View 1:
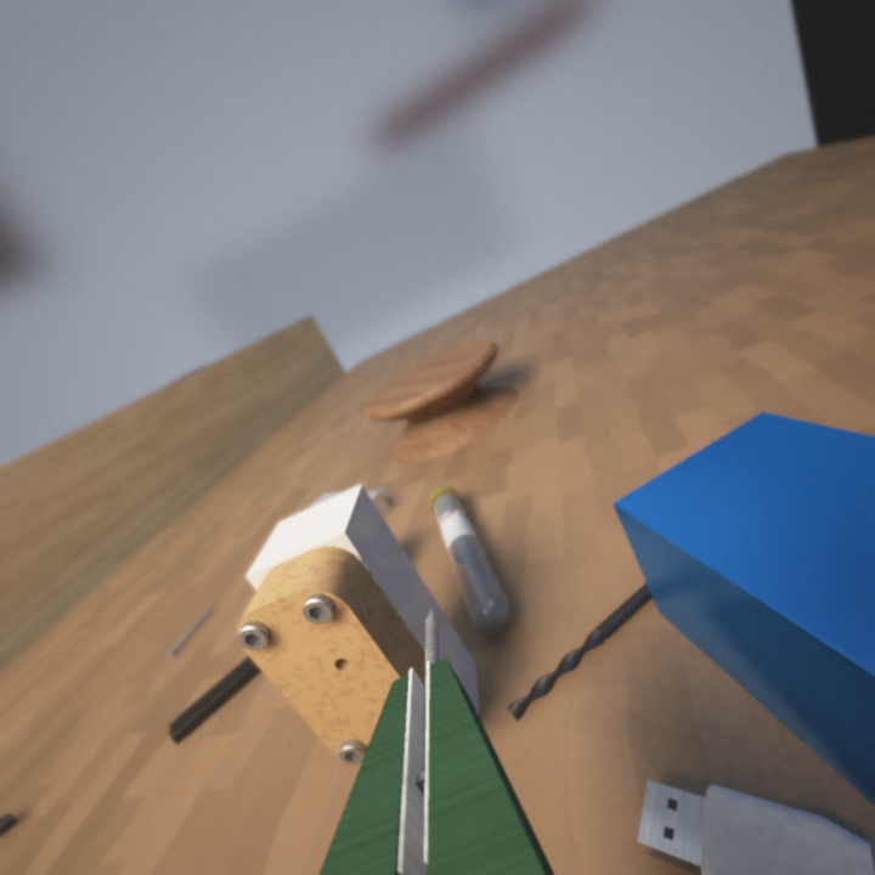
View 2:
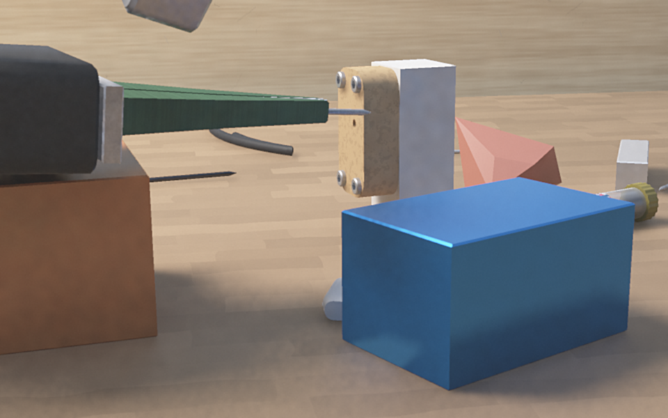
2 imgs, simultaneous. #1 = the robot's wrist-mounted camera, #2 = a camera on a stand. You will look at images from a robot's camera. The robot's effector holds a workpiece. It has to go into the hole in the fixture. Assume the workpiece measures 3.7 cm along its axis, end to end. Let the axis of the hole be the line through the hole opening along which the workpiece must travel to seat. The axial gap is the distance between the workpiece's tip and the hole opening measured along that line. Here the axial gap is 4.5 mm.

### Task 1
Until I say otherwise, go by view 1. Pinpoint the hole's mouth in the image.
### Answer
[342, 664]
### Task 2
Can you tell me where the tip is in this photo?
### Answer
[432, 609]
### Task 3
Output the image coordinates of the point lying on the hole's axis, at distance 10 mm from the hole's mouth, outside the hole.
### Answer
[332, 704]
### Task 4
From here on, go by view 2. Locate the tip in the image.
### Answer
[370, 112]
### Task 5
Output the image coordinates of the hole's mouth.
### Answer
[354, 123]
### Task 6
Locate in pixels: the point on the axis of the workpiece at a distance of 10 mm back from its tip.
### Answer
[347, 112]
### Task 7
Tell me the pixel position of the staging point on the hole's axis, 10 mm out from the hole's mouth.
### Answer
[331, 125]
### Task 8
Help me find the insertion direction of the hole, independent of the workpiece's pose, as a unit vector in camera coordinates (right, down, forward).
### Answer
[0.93, -0.09, 0.35]
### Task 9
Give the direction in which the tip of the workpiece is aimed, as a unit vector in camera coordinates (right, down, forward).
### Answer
[0.90, -0.02, 0.44]
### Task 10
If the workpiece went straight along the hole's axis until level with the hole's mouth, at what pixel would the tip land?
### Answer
[381, 111]
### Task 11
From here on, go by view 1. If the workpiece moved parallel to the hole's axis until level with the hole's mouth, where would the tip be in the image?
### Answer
[432, 594]
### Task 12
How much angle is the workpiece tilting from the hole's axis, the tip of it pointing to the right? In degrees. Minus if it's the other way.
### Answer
-1
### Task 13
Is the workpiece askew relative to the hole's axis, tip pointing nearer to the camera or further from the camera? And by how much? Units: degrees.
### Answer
7 degrees further
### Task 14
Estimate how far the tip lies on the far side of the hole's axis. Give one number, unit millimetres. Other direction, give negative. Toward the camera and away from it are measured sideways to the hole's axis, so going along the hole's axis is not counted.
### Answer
-23.4
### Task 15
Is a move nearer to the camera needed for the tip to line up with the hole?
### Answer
No
